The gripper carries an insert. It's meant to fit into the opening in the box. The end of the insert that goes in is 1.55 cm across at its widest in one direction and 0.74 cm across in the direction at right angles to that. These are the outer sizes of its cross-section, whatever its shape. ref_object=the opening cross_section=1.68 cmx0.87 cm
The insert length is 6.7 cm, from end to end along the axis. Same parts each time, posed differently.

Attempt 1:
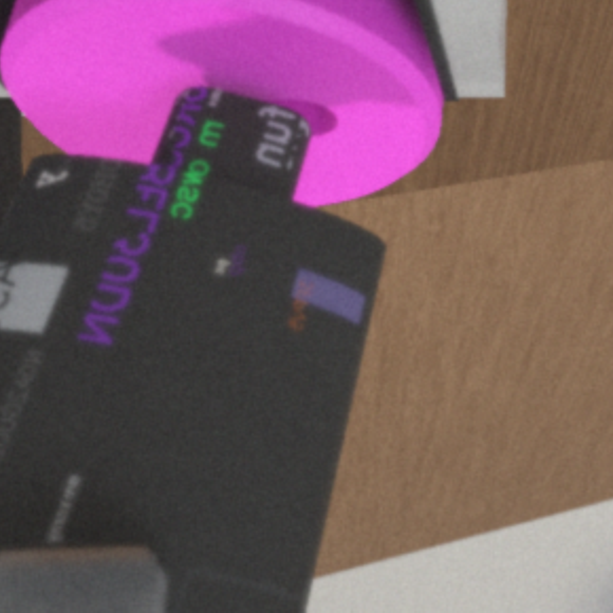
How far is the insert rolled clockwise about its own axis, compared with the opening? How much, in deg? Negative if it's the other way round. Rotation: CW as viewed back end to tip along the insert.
19
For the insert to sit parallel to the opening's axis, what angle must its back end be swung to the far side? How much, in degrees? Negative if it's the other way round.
5
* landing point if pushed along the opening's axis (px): [250, 87]

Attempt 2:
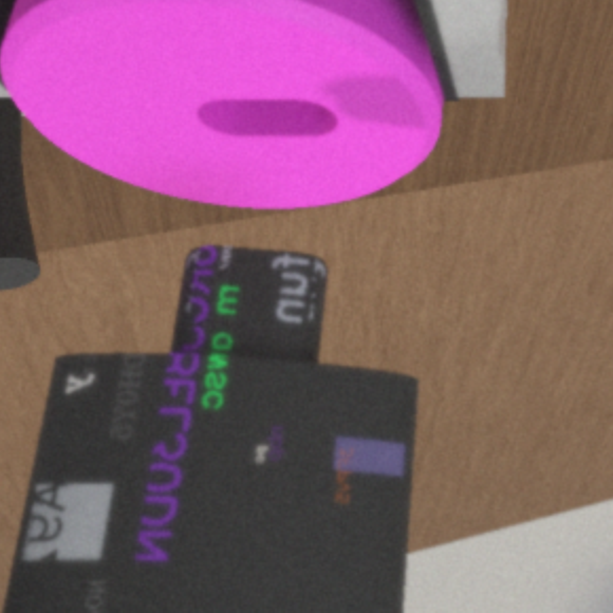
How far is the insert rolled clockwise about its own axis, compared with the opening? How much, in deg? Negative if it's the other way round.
15
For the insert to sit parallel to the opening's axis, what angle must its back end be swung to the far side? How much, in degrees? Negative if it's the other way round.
-5
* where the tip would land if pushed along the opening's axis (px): [281, 119]

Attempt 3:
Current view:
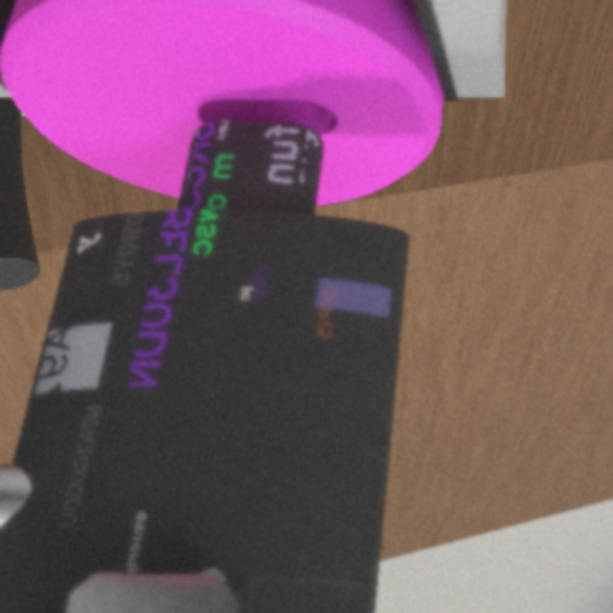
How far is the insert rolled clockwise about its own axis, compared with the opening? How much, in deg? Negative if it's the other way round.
3
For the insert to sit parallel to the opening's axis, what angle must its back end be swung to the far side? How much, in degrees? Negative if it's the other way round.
0
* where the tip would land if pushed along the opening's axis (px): [263, 118]

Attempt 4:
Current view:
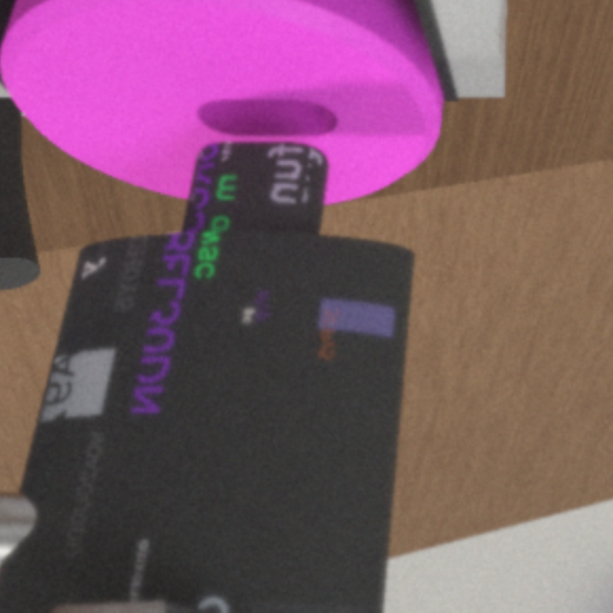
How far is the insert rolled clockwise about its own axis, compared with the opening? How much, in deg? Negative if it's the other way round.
0
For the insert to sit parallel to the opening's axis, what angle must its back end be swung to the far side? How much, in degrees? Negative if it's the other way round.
0
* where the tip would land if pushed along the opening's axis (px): [270, 120]

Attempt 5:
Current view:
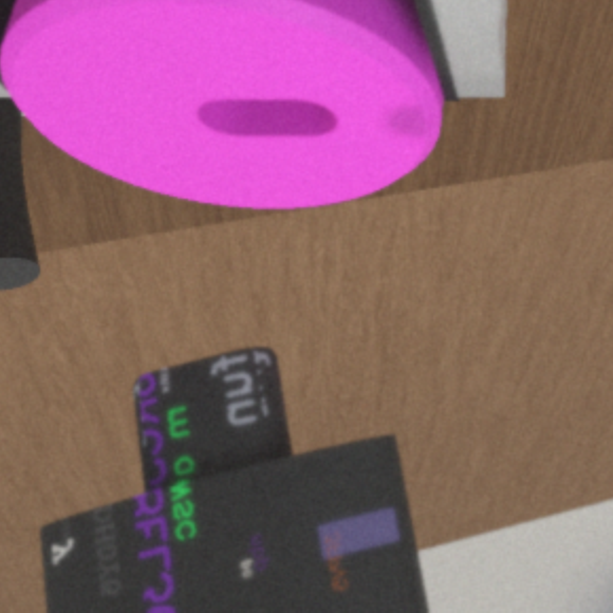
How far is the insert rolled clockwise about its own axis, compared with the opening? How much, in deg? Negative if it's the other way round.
-1
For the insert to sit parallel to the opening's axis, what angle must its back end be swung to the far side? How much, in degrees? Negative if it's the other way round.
-5
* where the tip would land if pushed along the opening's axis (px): [247, 133]

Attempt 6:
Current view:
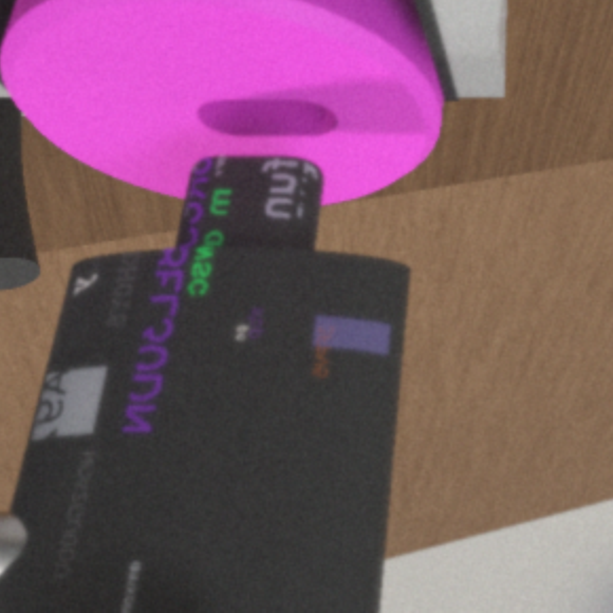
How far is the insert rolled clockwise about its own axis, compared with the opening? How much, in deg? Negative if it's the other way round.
0
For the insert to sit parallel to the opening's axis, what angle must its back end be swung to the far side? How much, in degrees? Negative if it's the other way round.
0
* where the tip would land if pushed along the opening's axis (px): [267, 118]

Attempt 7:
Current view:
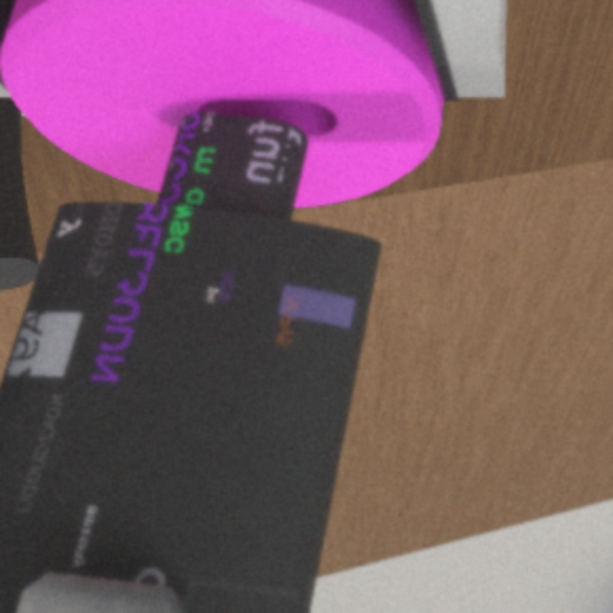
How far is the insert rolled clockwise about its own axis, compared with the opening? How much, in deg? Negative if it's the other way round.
2
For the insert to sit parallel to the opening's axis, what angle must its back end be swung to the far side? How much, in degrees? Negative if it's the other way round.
-7
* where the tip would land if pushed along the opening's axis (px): [247, 119]
